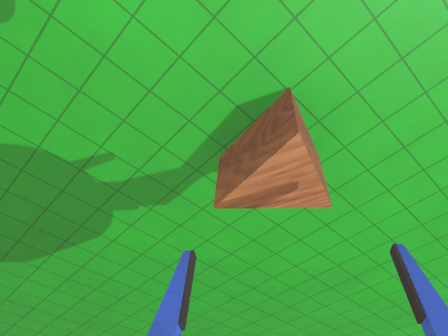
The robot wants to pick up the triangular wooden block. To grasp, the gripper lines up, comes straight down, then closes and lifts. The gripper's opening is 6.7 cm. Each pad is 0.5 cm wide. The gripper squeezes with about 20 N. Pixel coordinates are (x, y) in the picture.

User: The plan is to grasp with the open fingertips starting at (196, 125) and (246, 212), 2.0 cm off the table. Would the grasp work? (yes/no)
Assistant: yes
